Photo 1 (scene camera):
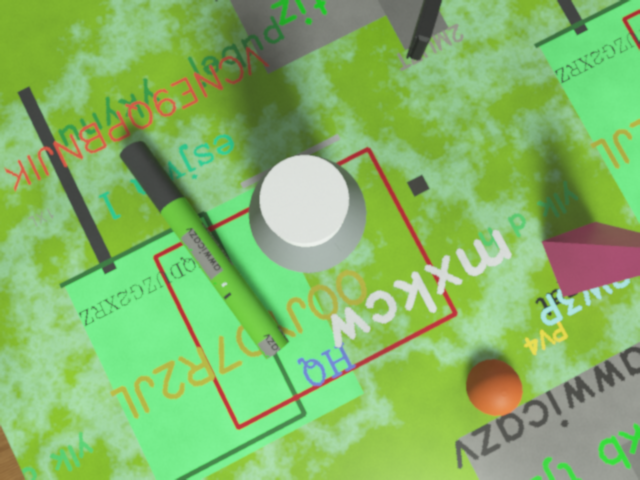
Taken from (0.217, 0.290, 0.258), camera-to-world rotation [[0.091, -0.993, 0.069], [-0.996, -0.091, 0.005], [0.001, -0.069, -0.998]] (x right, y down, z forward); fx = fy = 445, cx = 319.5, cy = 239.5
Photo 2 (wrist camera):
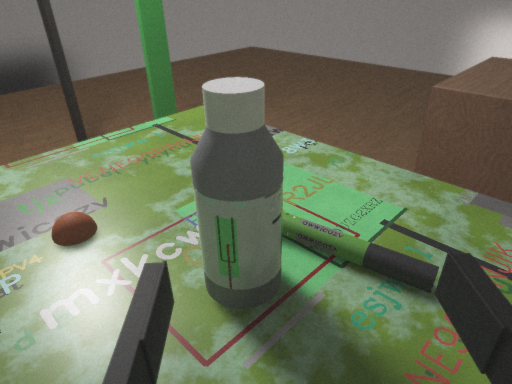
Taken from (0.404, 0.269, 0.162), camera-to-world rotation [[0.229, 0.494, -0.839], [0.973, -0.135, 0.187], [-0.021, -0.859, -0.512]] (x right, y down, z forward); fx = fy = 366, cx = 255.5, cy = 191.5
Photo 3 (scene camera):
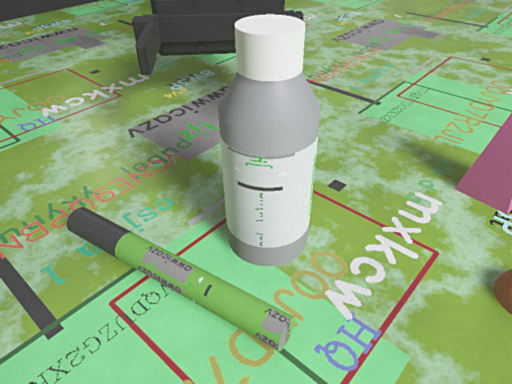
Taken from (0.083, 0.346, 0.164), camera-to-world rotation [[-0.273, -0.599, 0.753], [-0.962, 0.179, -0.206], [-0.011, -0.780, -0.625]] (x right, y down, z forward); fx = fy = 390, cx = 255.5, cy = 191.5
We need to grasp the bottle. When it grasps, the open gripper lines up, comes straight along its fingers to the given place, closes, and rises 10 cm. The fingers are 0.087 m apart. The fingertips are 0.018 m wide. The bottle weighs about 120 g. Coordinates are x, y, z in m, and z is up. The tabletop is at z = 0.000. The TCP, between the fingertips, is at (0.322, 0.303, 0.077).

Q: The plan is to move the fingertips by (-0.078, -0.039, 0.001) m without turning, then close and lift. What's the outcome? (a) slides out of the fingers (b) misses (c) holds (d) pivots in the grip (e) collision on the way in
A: e

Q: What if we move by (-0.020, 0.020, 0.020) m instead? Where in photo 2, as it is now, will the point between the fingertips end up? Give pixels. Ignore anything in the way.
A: (342, 186)

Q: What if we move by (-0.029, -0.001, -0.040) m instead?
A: (276, 299)

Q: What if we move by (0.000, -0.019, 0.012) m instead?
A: (246, 258)

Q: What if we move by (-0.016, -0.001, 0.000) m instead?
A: (287, 247)

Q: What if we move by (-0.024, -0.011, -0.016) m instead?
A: (255, 270)
